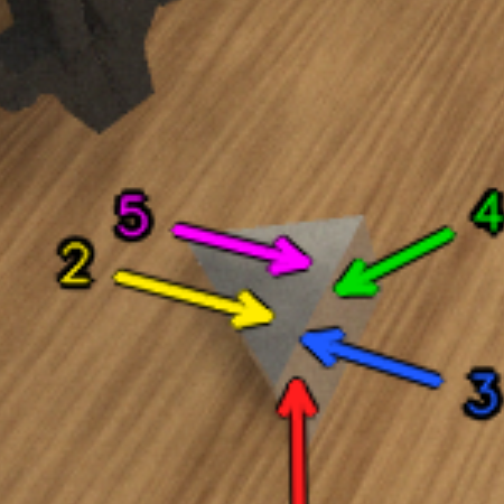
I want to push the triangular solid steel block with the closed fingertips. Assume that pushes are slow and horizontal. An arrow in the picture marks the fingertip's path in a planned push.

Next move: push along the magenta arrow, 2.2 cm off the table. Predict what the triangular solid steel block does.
It slides, and turns clockwise by about 15° (seen from above).

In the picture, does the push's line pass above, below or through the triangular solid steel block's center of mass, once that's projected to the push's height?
Above it

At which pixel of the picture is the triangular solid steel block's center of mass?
[290, 312]

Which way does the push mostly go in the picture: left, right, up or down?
right
